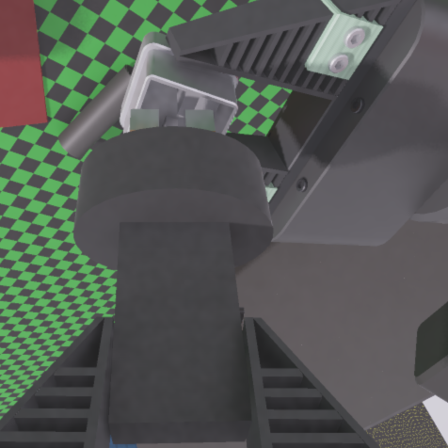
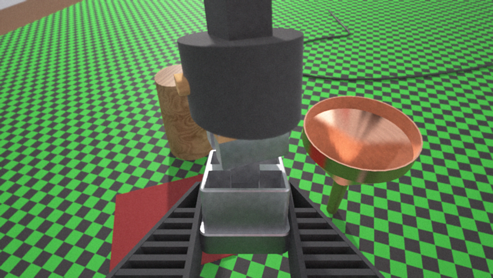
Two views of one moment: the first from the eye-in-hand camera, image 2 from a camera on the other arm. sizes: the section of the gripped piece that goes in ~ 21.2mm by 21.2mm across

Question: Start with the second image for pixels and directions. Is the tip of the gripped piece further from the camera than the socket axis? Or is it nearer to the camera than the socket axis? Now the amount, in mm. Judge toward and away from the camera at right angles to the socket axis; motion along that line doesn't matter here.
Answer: 2.1 mm further

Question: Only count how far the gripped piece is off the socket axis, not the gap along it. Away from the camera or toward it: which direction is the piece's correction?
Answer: Toward the camera.

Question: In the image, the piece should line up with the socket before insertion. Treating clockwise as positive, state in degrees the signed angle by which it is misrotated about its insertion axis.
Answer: -19°

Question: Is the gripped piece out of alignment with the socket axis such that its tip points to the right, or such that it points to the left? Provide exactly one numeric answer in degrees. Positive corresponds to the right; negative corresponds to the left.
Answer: 4

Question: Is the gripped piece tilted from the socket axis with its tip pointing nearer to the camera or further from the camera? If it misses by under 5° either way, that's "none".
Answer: none

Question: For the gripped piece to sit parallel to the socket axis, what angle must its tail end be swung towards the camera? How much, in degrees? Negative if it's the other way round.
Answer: -3
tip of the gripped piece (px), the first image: (170, 140)
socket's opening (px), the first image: (177, 130)
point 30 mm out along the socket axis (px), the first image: (178, 199)
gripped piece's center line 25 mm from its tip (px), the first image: (173, 206)
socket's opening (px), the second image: (245, 167)
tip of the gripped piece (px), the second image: (245, 147)
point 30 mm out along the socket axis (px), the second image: (245, 76)
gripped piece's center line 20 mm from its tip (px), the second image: (240, 89)
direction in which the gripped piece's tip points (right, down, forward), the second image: [0.07, 0.88, 0.47]
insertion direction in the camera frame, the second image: [0.00, 0.90, 0.43]
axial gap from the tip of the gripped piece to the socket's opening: 6.2 mm
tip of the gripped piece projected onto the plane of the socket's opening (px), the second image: (245, 164)
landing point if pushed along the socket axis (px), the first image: (170, 127)
